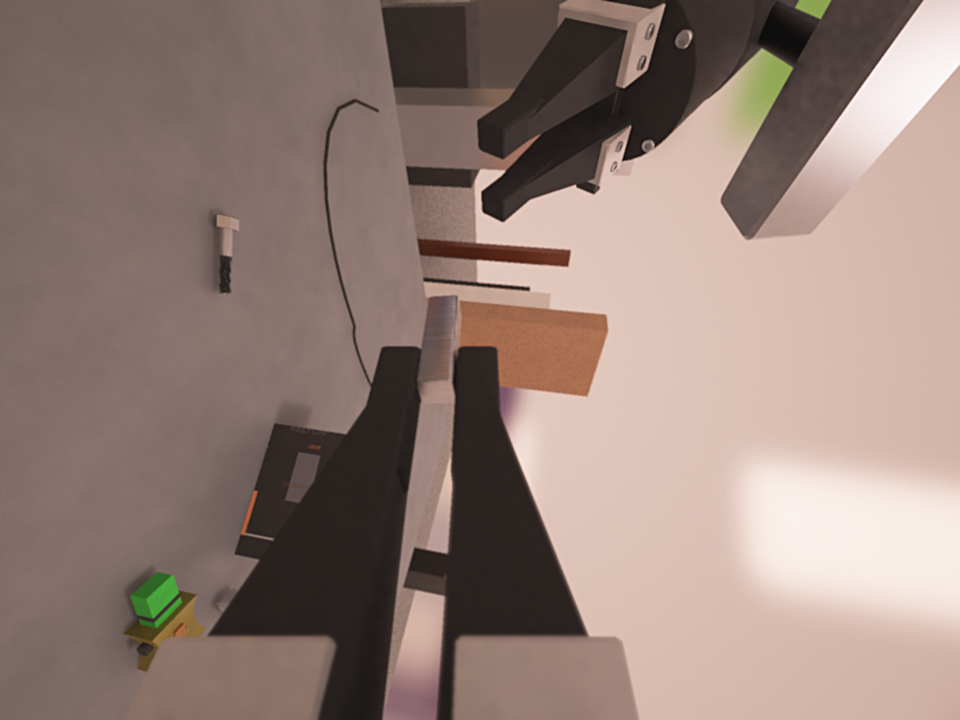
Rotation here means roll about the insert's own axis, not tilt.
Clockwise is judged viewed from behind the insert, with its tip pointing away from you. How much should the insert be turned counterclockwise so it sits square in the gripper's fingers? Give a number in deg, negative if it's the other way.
-4
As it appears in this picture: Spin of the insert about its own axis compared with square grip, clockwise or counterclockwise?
counterclockwise
